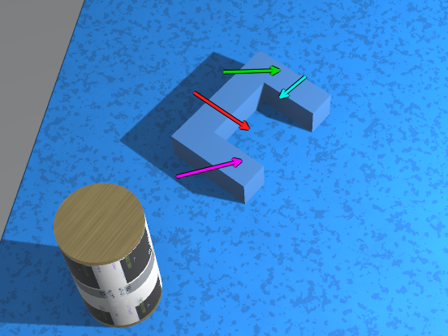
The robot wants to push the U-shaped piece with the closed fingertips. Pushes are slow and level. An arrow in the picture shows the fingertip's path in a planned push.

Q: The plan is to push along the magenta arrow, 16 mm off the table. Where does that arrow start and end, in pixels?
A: From (177, 176) to (240, 160)

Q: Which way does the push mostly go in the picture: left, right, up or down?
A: right

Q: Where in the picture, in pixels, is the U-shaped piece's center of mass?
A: (245, 120)

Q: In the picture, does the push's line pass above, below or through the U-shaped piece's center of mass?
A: Below it

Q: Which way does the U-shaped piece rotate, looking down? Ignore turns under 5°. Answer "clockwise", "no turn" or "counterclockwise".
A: counterclockwise
